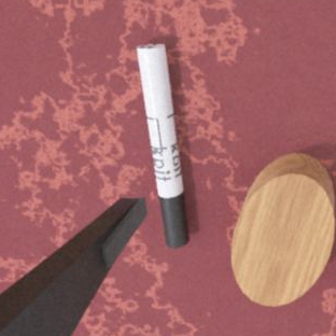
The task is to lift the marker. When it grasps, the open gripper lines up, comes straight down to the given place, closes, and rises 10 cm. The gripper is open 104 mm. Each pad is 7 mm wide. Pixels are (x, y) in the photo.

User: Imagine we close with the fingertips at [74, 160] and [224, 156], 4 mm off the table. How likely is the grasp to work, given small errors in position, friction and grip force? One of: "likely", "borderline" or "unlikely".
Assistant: likely
